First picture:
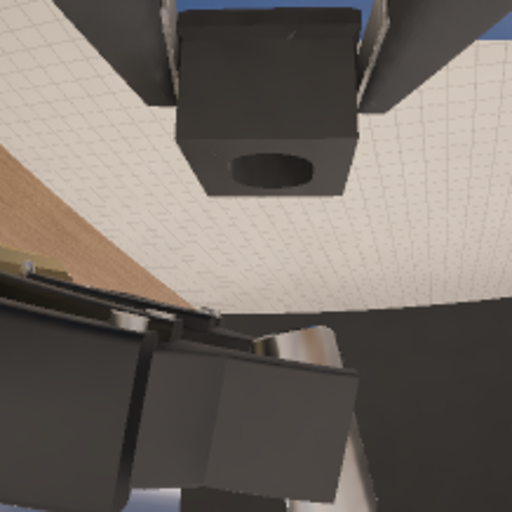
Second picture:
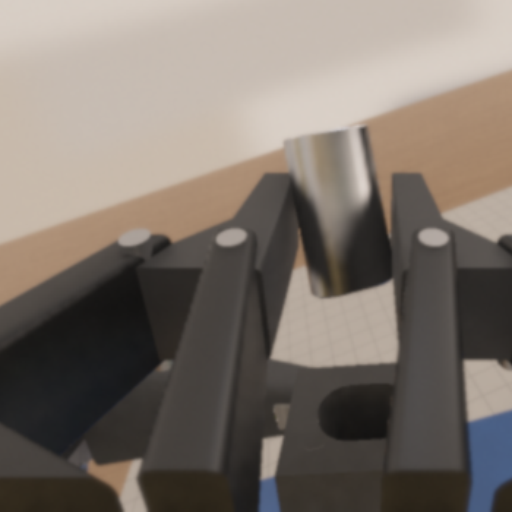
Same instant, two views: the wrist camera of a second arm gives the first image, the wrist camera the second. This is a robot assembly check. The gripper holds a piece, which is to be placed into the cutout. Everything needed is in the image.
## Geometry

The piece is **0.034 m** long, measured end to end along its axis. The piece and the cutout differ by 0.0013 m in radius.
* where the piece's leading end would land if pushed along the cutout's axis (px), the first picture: (292, 172)
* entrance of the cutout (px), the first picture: (271, 172)
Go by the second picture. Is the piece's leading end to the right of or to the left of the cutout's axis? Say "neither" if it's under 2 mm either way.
neither
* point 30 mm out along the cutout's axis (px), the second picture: (353, 290)
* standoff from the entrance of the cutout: 29 mm
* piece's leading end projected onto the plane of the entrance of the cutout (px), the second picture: (365, 396)
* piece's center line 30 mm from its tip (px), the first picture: (333, 504)
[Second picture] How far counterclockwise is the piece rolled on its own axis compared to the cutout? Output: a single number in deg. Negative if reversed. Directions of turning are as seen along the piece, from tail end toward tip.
16
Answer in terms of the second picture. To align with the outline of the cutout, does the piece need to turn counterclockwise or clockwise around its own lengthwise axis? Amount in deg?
clockwise, 16 degrees
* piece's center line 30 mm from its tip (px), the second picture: (328, 148)
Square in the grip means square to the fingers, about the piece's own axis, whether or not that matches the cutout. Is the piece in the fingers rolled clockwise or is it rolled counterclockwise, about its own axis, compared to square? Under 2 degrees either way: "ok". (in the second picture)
counterclockwise
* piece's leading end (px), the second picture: (354, 283)
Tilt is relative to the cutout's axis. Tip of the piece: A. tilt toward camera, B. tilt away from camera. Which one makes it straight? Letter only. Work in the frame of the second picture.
B
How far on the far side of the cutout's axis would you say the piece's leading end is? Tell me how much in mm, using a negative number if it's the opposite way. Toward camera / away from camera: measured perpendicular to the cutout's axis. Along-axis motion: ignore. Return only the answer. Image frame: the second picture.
4
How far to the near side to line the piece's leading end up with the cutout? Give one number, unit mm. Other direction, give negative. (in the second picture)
4
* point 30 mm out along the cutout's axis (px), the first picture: (269, 340)
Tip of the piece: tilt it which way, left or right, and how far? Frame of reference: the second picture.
5° to the left
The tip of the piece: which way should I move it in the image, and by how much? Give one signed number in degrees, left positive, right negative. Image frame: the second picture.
5°
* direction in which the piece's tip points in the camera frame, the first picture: [-0.22, -0.84, 0.50]
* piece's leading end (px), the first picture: (292, 336)
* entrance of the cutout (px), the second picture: (365, 409)
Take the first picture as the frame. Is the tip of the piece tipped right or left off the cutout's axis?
left
